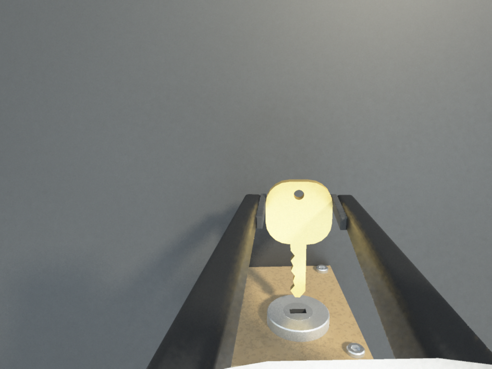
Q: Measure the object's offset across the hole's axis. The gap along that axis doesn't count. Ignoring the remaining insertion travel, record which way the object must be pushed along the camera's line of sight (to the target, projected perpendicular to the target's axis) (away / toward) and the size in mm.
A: Toward, 1 mm
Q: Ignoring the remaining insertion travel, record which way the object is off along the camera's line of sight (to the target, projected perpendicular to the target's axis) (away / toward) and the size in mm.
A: Away, 1 mm
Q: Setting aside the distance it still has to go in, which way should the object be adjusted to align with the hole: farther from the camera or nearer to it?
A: Nearer
